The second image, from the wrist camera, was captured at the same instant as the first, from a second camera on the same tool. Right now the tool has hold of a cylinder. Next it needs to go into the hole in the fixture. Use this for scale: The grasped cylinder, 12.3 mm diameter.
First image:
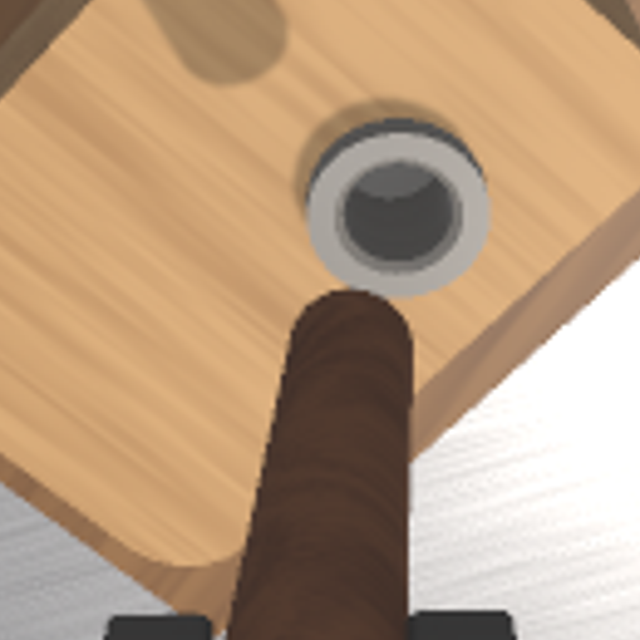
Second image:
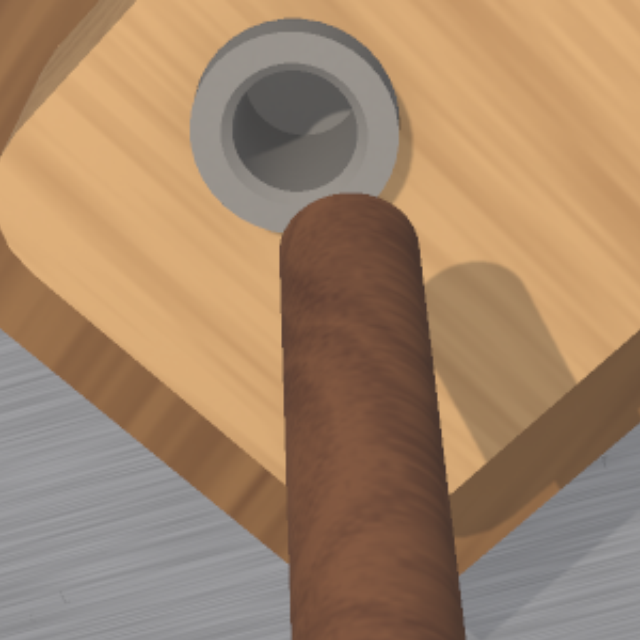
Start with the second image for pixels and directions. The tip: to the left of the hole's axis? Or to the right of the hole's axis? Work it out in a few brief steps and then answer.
Tip at (349, 253), hole at (294, 135)
Gap along the axis ≈ 28.8 mm
Pushed straight in, it lands at (357, 138)
Its miss has a component of 63.4 px to the right
Scale that way ≈ 10.12 px/mm
Offset = 63.4 / 10.12 = 6.3 mm
=> Right

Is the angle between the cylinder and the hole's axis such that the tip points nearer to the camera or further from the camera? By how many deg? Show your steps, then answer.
Tip at (349, 253)
30 mm back along its center line: (365, 474)
If it were straight, that would be at (337, 411)
The difference has a component of 63.5 px further from the camera
At about 11.68 px/mm, that's 63.5 / 11.68 = 5.4 mm
Its tail end leans asin(5.4 / 30) = 10° that way, so its tip points nearer to the camera
=> 10 degrees nearer

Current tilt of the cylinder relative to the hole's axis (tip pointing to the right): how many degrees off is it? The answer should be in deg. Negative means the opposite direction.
-5
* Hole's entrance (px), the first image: (398, 217)
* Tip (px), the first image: (351, 348)
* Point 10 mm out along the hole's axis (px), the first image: (403, 258)
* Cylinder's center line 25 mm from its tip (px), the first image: (339, 447)
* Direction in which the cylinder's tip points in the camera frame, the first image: [0.08, -0.21, 0.97]
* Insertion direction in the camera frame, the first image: [0.01, -0.39, 0.92]
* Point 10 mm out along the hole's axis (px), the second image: (288, 172)
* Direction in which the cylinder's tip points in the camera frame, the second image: [-0.06, -0.69, 0.72]
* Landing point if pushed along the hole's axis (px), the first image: (342, 217)

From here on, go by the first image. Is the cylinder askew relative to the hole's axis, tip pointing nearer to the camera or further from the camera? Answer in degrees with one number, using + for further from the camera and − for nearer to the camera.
+11

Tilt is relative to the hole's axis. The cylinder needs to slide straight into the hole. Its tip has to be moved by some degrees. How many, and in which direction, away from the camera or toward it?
11 degrees, toward the camera.
